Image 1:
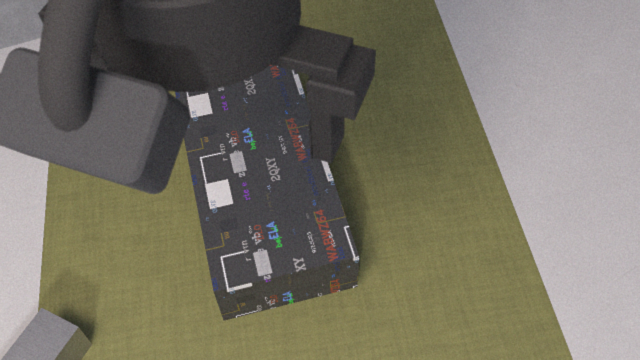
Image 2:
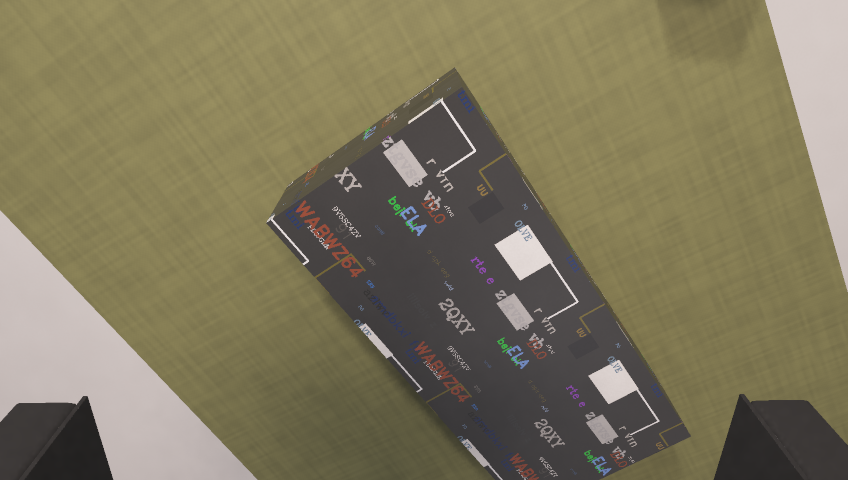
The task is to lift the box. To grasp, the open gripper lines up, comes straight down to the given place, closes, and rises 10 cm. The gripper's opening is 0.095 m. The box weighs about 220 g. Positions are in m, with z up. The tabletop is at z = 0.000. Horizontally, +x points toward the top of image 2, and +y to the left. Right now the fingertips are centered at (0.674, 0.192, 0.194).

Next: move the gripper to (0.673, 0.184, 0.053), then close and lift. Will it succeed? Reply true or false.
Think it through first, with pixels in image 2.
Open fingertips: (309, 161) and (564, 162)
Their height above the table: 0.053 m
Way in: clear.
Between the pads: nothing. They close 0.008 m short of it.
Answer: false
